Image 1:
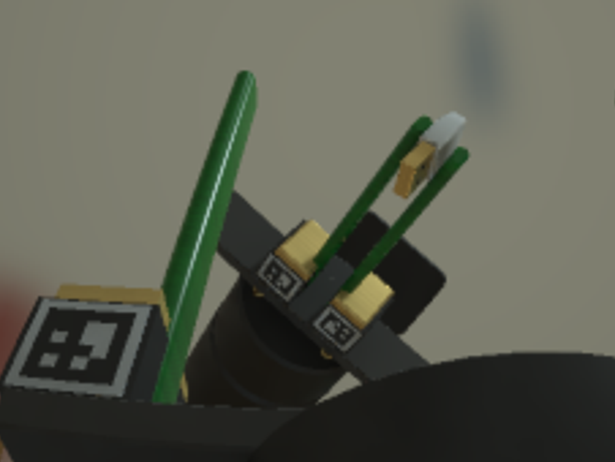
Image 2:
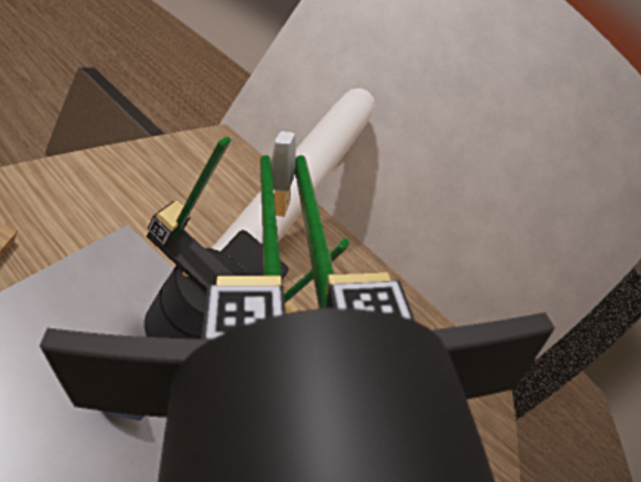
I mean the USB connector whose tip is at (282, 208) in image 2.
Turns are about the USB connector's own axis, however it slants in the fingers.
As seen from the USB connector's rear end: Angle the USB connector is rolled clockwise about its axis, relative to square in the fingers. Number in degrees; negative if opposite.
+16

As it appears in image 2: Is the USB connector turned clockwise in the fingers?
yes

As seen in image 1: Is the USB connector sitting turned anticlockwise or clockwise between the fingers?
anticlockwise
